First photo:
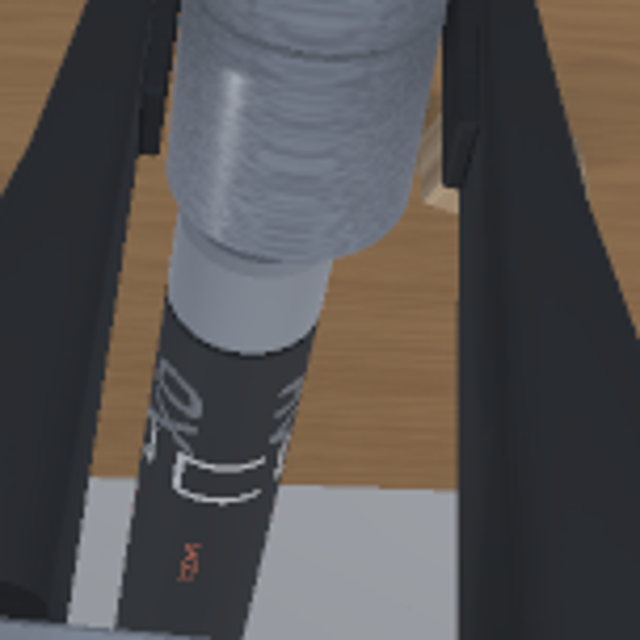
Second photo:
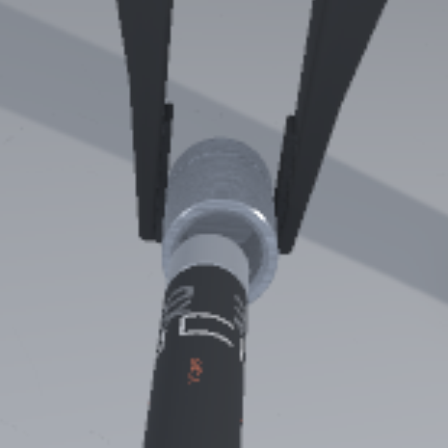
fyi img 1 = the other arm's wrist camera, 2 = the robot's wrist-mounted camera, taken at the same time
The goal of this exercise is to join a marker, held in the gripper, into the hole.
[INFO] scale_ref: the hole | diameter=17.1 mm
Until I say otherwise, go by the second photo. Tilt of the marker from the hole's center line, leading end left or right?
right

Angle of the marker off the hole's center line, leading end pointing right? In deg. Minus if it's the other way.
2.5

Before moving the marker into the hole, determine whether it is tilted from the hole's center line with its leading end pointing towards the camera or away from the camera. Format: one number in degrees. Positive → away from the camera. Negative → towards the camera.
-2.6

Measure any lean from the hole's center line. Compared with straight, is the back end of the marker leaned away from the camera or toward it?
Away from the camera
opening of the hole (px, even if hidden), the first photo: x=288, y=175
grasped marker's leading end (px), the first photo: x=261, y=208
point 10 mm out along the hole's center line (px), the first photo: x=277, y=249
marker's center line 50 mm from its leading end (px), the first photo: x=203, y=503
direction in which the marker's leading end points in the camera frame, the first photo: [0.14, -0.78, -0.60]
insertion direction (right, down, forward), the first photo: [0.11, -0.82, -0.56]
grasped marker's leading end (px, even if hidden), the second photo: x=209, y=270
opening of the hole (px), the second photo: x=219, y=258
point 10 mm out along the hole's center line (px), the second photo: x=220, y=280
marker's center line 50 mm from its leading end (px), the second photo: x=195, y=412
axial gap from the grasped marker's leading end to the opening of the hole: 5.1 mm
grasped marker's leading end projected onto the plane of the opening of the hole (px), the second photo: x=209, y=259
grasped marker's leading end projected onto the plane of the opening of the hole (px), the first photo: x=266, y=170

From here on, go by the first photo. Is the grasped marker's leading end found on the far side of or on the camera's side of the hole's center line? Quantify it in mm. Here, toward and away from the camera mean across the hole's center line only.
far side, 0.3 mm

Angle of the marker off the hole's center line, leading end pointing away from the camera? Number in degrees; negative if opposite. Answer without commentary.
-2.7
